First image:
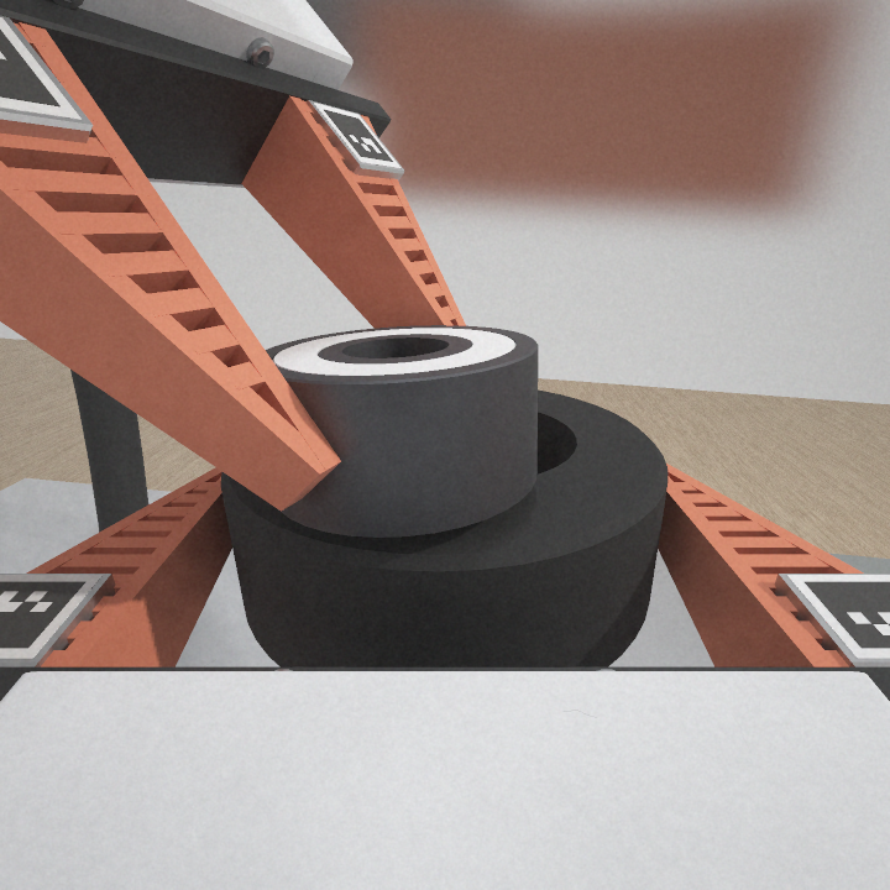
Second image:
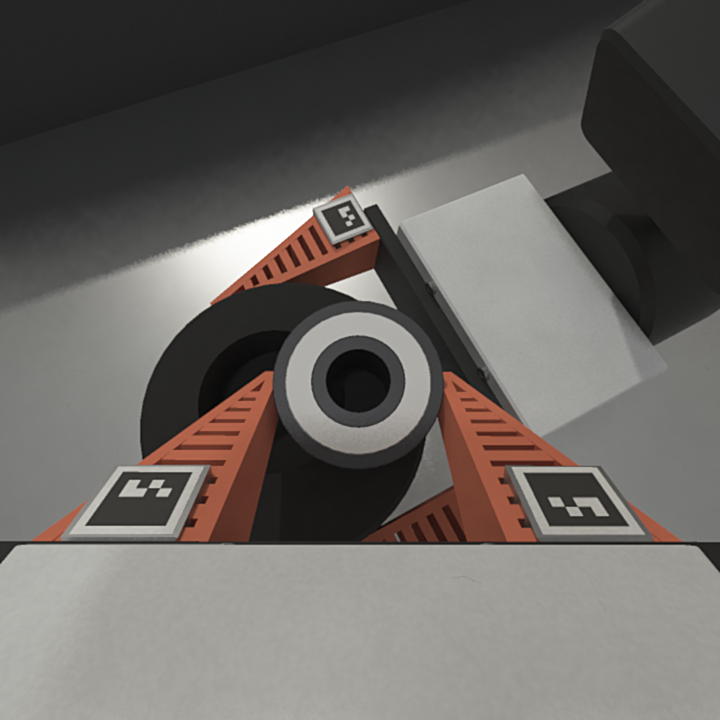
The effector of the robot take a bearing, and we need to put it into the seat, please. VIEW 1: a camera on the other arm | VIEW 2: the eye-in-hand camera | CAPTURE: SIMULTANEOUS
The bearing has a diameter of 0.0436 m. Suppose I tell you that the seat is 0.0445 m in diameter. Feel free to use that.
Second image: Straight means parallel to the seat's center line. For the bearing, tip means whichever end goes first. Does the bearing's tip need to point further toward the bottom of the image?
Yes

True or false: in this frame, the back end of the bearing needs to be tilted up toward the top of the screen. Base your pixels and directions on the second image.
True

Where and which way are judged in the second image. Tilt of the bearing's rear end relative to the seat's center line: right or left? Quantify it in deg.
Left, 1 deg

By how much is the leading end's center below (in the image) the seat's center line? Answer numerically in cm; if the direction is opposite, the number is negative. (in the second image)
-0.05

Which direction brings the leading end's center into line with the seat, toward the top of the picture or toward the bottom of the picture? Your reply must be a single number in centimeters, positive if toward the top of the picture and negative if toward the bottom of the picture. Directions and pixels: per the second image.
-0.05

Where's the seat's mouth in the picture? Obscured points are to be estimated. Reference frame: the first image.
(468, 436)

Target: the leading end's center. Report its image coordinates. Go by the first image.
(405, 471)

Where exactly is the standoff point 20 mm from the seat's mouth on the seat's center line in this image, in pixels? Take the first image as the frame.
(468, 340)

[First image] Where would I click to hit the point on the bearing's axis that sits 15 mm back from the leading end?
(398, 384)

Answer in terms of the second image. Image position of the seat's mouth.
(271, 398)

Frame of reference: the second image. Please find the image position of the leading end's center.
(358, 395)

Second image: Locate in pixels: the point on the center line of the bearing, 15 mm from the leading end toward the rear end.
(358, 384)

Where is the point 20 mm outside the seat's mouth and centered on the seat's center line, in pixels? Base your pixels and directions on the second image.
(259, 382)

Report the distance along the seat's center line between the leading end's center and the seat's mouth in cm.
0.31 cm

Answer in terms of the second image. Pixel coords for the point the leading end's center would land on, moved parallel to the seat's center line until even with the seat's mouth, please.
(358, 397)

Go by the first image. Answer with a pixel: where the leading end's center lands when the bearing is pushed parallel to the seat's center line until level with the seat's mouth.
(406, 488)

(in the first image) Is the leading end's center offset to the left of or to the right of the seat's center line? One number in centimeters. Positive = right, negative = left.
-1.18

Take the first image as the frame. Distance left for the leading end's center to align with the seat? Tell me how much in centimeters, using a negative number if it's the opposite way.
-1.18

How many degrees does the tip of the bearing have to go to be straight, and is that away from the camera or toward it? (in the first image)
2°, away from the camera

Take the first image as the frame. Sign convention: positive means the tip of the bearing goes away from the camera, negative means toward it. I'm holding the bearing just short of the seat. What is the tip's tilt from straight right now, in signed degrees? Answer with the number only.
-2
